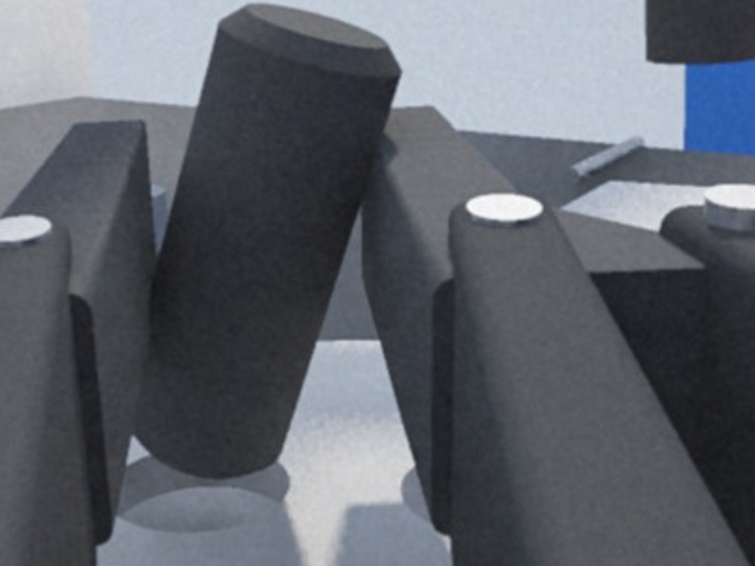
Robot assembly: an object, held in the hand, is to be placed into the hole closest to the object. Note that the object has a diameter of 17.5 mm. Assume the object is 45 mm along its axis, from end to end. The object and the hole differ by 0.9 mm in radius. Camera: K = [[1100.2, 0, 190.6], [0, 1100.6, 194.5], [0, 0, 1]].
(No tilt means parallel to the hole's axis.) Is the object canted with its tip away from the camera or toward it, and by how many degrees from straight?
Tip away from the camera, 9°

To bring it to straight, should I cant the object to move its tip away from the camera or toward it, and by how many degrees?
Tip toward the camera, 9°

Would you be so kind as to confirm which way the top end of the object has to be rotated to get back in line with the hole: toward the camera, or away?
Away

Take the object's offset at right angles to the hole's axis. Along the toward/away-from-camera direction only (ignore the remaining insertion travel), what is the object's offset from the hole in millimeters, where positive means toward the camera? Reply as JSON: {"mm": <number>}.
{"mm": -2}

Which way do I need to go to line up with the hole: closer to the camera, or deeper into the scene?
Closer to the camera.

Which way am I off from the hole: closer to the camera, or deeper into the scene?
Deeper into the scene.

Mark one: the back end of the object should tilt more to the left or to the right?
left

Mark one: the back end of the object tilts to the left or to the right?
right

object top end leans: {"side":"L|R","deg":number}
{"side":"R","deg":18}
